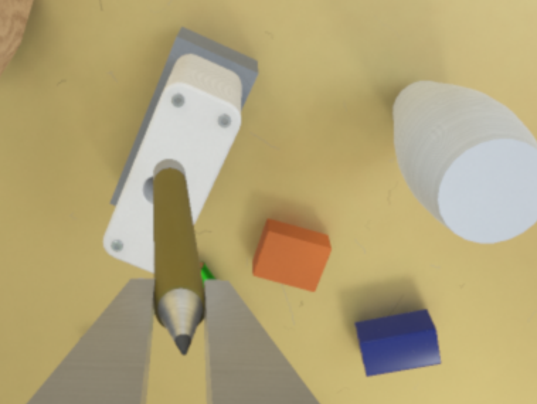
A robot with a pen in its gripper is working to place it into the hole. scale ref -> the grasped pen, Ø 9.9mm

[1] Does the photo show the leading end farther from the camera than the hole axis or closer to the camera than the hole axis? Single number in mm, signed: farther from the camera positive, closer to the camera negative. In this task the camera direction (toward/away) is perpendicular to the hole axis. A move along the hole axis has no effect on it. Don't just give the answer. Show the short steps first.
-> Leading end at (169, 173), hole at (158, 191)
Gap along the axis ≈ 22.1 mm
Pushed straight in, it lands at (175, 151)
Its miss has a component of 42.5 px closer to the camera
Scale that way ≈ 2.83 px/mm
Offset = 42.5 / 2.83 = 15.0 mm
Answer: -15.0
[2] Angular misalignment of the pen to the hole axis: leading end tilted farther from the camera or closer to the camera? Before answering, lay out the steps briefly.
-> Leading end at (169, 173)
50 mm back along its center line: (174, 232)
If it were straight, that would be at (149, 241)
The difference has a component of 15.3 px closer to the camera
At about 3.77 px/mm, that's 15.3 / 3.77 = 4.1 mm
Its tail end leans asin(4.1 / 50) = 5° that way, so its leading end points farther from the camera
Answer: farther
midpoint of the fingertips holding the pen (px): (179, 292)
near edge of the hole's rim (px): (162, 176)
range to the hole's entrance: 24.8 cm
